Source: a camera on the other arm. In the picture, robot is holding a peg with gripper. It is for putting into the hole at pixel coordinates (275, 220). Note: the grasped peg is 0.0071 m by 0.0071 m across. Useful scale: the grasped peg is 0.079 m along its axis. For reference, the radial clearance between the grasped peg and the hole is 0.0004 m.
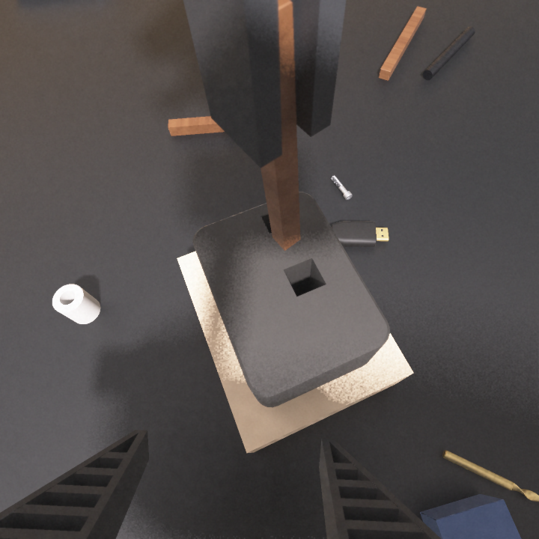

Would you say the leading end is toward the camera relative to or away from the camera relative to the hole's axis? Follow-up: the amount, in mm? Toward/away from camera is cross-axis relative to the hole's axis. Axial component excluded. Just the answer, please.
toward, 9 mm
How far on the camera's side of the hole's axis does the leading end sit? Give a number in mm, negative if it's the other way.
9
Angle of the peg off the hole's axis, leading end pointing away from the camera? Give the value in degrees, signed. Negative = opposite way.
1
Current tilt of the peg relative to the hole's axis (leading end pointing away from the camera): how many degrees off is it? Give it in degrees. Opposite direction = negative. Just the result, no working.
1
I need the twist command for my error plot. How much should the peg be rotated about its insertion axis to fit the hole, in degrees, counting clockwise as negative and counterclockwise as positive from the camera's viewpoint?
-14°
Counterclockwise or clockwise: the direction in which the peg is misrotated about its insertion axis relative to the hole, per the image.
counterclockwise
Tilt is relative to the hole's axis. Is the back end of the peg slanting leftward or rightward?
It slants leftward.
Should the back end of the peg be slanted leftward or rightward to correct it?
It should be slanted rightward.
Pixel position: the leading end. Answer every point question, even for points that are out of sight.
(286, 238)
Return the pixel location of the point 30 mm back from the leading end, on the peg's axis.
(281, 186)
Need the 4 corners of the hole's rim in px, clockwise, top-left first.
(261, 216), (280, 209), (289, 225), (269, 232)
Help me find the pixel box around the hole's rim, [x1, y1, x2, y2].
[261, 209, 289, 232]
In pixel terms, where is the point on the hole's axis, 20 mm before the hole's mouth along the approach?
(273, 186)
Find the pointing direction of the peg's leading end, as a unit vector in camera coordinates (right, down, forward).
[0.08, 0.42, 0.90]
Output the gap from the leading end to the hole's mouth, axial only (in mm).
2 mm
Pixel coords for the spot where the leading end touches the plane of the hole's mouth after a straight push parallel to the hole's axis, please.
(286, 241)
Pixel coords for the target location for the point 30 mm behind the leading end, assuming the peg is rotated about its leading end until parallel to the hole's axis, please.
(285, 185)
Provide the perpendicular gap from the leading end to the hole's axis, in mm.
10 mm
